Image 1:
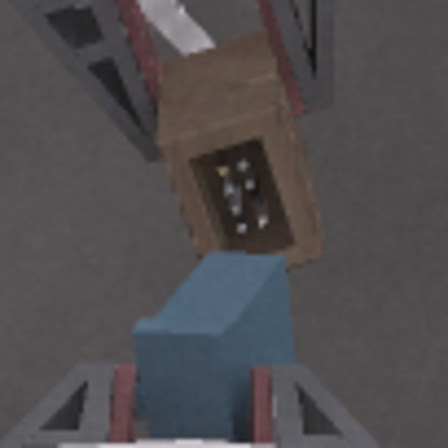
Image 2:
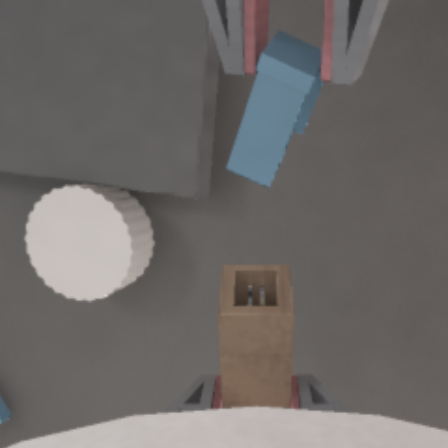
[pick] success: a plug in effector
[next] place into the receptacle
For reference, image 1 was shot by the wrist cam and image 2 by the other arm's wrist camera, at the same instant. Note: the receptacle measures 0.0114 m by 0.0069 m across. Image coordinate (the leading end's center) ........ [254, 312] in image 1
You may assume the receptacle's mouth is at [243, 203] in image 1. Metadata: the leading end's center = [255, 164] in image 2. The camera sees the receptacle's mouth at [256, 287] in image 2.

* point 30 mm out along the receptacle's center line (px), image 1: [250, 362]
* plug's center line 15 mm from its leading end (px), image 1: [190, 401]
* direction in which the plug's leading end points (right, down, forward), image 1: [0.34, -0.51, 0.79]
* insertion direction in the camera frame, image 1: [-0.01, -0.54, 0.84]
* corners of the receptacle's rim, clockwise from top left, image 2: [235, 270], [276, 270], [278, 305], [233, 305]
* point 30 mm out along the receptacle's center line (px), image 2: [255, 84]
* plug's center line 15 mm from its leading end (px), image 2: [293, 58]
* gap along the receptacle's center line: 19 mm
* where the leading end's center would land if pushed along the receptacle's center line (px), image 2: [255, 282]
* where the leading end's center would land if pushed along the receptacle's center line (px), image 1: [249, 218]
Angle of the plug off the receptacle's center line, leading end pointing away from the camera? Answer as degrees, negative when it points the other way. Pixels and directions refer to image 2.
6
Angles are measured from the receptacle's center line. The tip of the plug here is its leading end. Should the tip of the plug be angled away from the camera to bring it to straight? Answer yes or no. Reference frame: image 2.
no
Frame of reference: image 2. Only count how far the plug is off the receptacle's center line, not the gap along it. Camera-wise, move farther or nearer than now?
Nearer
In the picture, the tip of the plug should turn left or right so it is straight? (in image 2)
right
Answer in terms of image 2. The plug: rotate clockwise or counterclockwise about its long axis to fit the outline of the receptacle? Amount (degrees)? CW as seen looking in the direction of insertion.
counterclockwise, 11 degrees
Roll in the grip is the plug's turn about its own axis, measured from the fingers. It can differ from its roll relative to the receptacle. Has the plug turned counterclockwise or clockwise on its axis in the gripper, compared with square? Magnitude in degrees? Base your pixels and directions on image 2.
counterclockwise, 9 degrees
